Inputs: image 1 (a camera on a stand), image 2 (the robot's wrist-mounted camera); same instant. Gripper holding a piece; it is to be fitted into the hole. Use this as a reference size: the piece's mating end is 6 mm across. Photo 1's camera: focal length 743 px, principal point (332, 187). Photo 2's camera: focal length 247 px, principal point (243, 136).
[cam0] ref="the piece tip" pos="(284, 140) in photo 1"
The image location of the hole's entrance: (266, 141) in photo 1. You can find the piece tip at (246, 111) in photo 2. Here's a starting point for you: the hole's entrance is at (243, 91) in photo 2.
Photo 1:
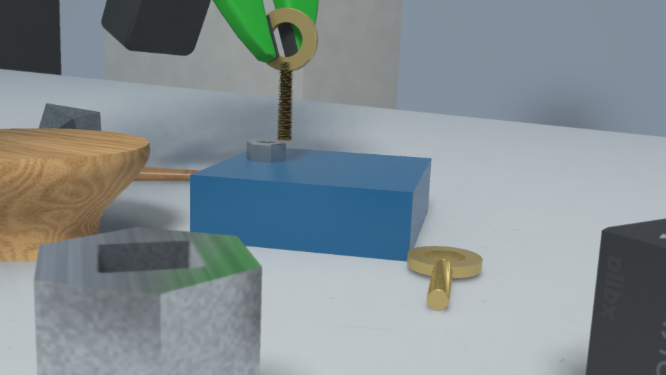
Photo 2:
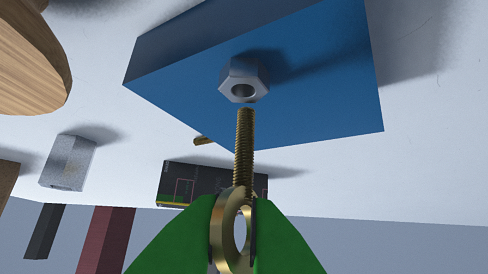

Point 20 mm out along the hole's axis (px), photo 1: (267, 88)
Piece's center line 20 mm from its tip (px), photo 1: (285, 85)
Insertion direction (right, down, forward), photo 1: [-0.04, 0.98, 0.19]
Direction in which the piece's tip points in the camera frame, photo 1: [-0.04, 0.99, 0.17]
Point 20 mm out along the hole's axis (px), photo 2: (238, 154)
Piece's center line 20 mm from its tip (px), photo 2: (243, 169)
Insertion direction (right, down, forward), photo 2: [0.06, -0.91, 0.41]
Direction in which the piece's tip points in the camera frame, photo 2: [0.05, -0.90, 0.43]
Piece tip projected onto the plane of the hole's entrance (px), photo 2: (246, 106)
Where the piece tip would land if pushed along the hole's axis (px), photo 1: (284, 144)

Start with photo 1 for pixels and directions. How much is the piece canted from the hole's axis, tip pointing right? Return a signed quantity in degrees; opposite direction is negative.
0.2

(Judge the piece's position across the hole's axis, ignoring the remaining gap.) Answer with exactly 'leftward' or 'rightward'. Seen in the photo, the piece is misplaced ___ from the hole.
rightward

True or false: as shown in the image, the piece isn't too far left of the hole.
True

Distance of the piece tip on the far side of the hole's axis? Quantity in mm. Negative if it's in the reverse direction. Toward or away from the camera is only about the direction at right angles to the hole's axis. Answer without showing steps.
-5.5

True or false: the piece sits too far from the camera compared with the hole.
False

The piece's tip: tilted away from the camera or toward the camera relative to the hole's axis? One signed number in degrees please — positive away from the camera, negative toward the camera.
-1.4

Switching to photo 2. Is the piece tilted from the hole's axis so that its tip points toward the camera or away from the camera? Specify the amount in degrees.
Away, 1.2°
